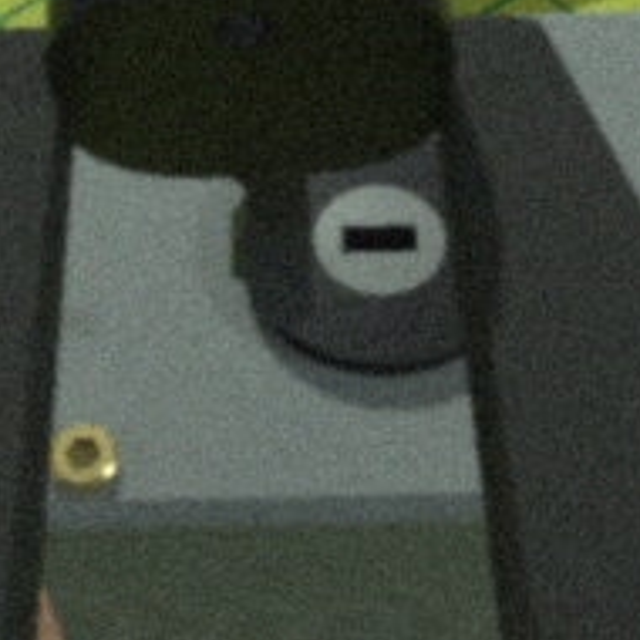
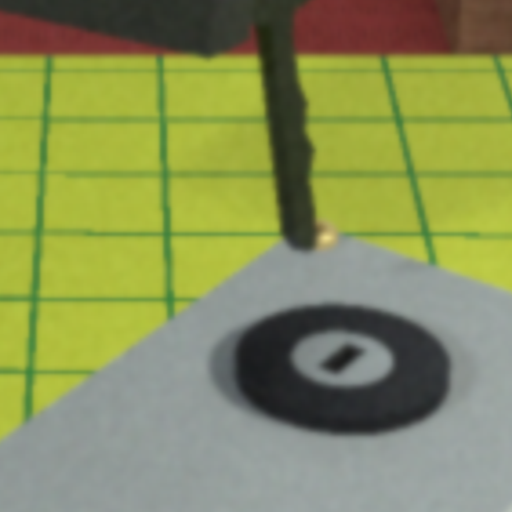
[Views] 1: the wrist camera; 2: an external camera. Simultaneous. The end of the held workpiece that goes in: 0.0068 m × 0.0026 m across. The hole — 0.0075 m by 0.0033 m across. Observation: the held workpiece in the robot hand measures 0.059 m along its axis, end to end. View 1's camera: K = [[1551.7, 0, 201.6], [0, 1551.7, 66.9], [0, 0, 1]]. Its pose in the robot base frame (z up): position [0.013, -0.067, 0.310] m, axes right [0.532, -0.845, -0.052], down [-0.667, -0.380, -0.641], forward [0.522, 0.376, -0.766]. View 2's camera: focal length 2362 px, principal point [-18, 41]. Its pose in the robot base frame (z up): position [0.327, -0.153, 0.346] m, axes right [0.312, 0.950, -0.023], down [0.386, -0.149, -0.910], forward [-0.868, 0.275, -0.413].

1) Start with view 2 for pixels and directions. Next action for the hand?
Tilt the held workpiece's top 8 degrees right and 7 degrees towards the camera, pivoting on its leading end. Move the held workpiece 5 mm right and 16 mm towards the camera. Then slide it straight in.
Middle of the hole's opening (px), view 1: [379, 238]
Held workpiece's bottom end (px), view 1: [275, 315]
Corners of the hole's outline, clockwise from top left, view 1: [340, 226], [416, 224], [419, 251], [342, 253]
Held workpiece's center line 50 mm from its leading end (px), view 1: [248, 38]
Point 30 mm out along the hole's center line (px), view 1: [392, 41]
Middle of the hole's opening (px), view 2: [342, 358]
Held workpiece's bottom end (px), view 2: [305, 248]
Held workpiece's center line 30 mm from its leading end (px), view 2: [279, 37]
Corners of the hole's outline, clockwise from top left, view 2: [315, 367], [346, 342], [368, 350], [337, 375]
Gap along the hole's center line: 7 mm
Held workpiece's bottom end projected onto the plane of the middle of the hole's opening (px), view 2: [303, 295]
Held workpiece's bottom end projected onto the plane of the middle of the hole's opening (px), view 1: [276, 354]
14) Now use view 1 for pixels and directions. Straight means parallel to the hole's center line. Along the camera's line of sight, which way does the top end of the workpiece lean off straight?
Toward the camera
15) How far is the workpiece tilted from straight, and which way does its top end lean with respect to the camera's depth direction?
11 degrees, top end toward the camera
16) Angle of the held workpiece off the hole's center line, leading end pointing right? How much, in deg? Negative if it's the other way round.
+1
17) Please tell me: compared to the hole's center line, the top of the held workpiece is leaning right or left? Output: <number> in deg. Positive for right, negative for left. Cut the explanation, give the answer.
-1
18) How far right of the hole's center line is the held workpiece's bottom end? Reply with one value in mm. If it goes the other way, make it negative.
-10
